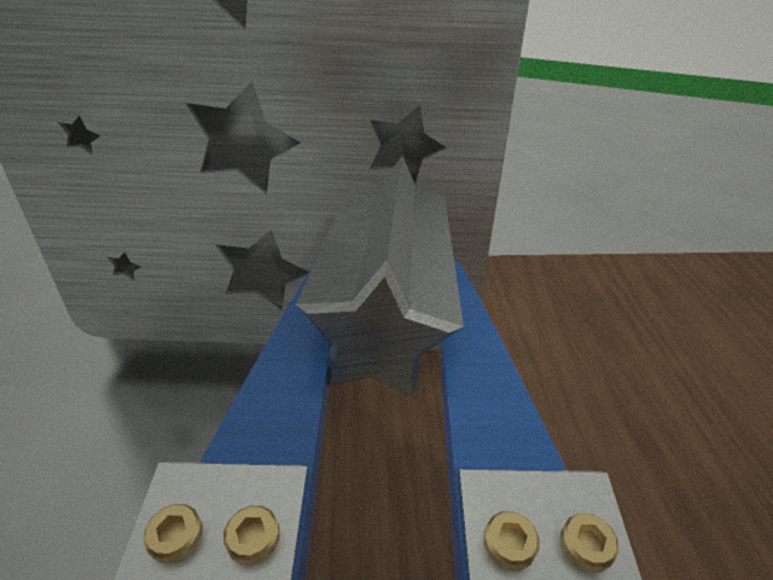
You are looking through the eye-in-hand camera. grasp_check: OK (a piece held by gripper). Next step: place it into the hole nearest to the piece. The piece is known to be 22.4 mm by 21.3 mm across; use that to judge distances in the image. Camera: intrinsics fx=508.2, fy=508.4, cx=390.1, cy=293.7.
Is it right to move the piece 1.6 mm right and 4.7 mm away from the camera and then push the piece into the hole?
Not yet. That move goes the wrong way. Swing the piece's tail end 9° away from the camera, pivoting on its leading end. Twist it 13° clockwise, as seen from its tail end. Shift the piece 1.6 mm right and 4.7 mm towards the camera. Then push it straight in.
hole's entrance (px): (404, 146)
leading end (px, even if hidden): (396, 203)
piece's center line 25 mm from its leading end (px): (390, 240)
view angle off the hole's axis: 20°
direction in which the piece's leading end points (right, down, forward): [0.05, -0.46, 0.89]
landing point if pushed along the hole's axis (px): (398, 162)
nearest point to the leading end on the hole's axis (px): (403, 185)
